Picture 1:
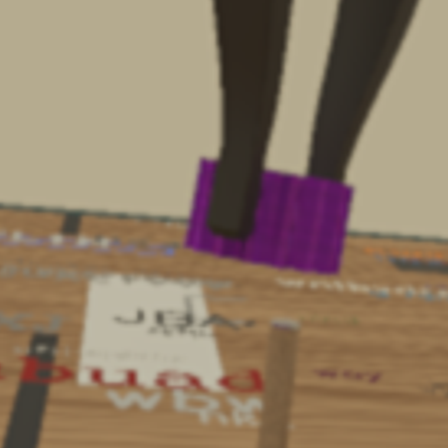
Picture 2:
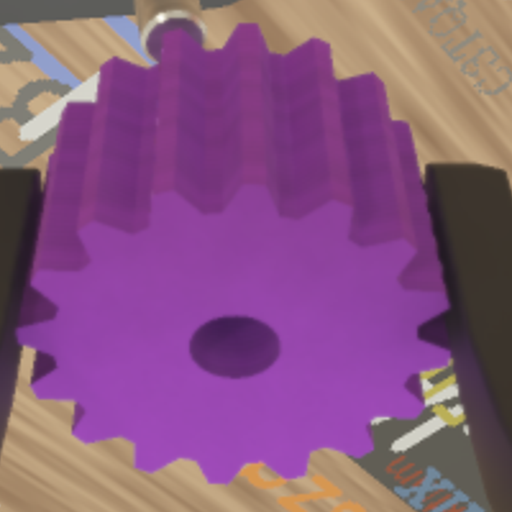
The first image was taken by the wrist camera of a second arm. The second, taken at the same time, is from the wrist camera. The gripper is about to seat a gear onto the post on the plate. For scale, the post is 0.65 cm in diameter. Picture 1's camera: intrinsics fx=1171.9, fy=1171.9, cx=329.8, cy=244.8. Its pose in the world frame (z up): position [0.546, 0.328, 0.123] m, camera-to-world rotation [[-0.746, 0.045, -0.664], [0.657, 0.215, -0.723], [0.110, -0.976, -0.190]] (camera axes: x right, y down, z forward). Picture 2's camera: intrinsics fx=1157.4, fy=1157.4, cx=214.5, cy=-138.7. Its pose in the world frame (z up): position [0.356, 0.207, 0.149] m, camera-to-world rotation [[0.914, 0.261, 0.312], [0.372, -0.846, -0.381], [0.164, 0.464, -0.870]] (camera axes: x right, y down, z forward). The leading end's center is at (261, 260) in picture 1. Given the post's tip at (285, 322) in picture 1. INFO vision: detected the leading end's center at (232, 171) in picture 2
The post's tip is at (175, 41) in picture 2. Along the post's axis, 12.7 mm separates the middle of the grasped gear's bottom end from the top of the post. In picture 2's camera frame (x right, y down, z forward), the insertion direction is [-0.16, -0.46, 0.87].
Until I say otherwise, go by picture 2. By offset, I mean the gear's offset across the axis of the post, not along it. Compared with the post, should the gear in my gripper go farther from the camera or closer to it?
It should go closer to the camera.
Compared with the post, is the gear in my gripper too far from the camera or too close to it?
It's too far from the camera.
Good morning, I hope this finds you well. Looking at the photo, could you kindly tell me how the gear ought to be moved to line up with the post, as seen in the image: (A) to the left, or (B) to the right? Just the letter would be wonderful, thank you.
A
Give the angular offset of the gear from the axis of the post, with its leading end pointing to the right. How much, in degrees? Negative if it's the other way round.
9
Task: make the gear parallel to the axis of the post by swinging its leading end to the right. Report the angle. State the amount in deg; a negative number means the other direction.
-9
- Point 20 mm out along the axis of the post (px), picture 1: (295, 228)
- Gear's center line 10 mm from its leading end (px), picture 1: (270, 212)
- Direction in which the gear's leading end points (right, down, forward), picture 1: [-0.18, 0.98, 0.04]
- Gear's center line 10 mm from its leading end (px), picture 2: (233, 258)
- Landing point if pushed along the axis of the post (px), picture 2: (209, 82)
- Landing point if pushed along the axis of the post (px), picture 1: (255, 319)
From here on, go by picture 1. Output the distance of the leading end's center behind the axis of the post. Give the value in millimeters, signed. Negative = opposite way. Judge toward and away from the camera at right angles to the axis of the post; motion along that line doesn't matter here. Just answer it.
-0.4
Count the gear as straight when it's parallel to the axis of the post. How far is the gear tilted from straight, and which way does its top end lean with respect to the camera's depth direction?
8 degrees, top end away from the camera
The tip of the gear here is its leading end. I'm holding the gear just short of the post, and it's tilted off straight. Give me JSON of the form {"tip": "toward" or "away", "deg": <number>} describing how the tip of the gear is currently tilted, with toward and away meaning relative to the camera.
{"tip": "toward", "deg": 8}
